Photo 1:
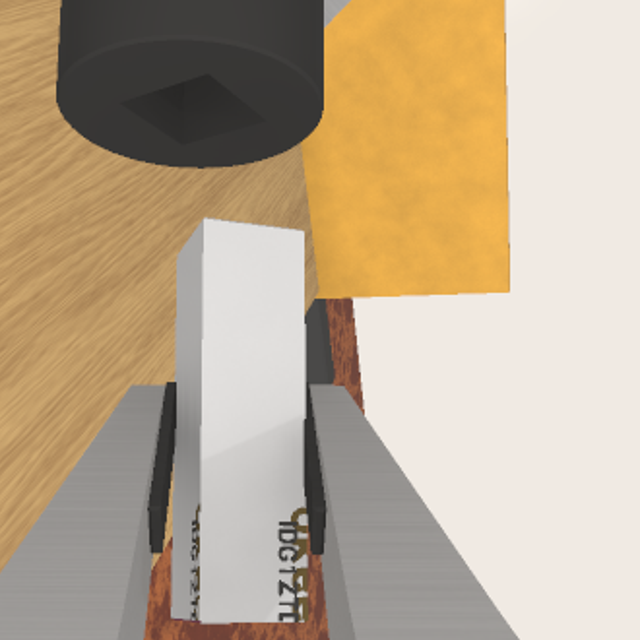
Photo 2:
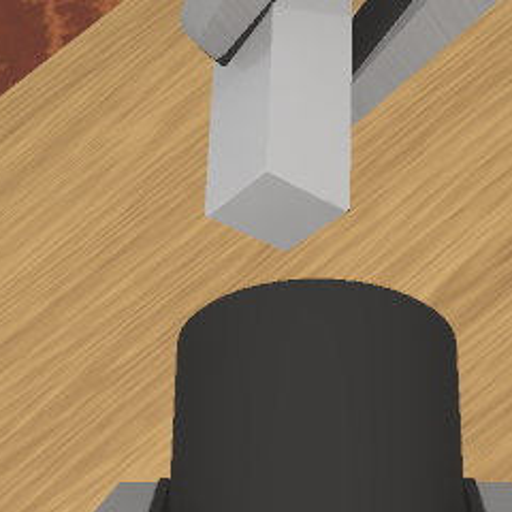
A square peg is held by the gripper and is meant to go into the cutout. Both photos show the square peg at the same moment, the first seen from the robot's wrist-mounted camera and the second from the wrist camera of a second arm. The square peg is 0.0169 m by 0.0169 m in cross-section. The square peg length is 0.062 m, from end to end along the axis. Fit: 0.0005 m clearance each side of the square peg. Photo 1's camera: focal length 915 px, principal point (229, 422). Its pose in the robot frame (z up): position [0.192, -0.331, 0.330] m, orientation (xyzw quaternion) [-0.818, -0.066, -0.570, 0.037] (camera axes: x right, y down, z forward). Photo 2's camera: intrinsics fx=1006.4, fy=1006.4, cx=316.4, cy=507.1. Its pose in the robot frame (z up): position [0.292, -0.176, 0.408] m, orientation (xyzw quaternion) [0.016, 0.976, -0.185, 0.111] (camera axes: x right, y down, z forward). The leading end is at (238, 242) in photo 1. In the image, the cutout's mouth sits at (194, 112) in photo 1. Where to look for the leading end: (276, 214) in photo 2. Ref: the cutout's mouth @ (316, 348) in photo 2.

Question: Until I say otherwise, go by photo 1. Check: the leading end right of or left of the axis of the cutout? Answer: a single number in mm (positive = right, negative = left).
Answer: 7.9
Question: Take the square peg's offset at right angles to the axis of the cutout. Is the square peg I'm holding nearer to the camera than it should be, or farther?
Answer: It's farther than it should be.
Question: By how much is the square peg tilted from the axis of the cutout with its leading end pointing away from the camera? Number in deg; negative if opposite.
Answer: 2
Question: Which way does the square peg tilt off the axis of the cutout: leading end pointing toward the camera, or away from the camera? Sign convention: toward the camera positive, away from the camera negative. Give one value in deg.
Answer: -2
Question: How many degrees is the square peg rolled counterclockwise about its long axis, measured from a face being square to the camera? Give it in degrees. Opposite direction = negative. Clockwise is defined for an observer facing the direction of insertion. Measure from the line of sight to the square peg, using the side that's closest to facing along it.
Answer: -18
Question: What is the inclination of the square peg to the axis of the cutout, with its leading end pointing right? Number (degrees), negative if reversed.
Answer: -1
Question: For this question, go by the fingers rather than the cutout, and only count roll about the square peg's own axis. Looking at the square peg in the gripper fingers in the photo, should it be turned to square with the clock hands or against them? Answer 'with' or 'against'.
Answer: against
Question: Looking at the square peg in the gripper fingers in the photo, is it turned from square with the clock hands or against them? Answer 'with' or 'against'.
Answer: with
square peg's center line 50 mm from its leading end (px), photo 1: (237, 542)
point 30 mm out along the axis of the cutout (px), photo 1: (189, 284)
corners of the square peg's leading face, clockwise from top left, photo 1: (203, 216), (303, 229), (268, 264), (177, 253)
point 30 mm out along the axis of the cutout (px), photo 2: (316, 190)
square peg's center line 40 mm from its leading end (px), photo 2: (283, 14)
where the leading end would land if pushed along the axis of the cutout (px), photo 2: (274, 333)
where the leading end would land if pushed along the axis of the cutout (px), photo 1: (240, 120)
